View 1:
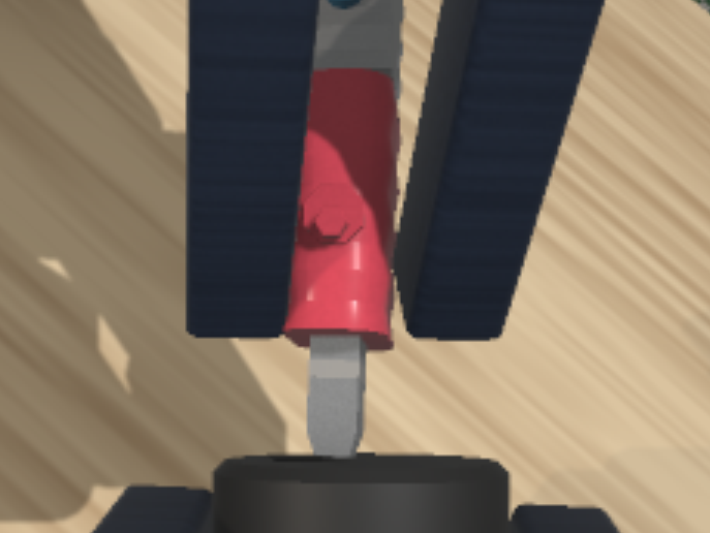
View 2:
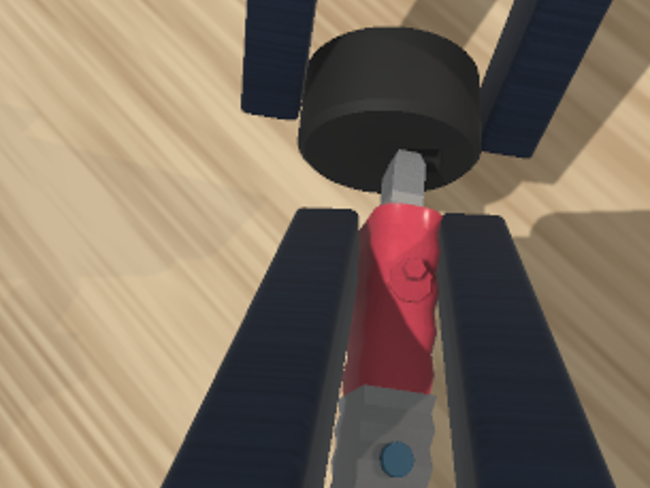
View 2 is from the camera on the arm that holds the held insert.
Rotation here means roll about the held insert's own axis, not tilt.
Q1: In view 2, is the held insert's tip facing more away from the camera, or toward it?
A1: away

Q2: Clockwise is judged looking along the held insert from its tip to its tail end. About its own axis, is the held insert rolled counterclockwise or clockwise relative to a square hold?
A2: counterclockwise

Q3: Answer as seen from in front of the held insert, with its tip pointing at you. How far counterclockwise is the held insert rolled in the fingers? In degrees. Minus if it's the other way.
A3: 15
